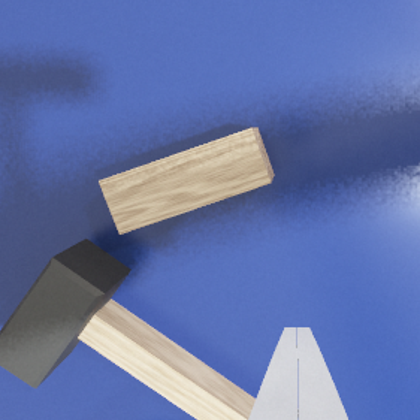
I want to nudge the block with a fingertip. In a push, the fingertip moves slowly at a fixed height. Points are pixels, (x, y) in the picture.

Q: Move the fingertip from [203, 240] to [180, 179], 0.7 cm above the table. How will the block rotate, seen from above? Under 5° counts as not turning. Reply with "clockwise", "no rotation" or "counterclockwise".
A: clockwise
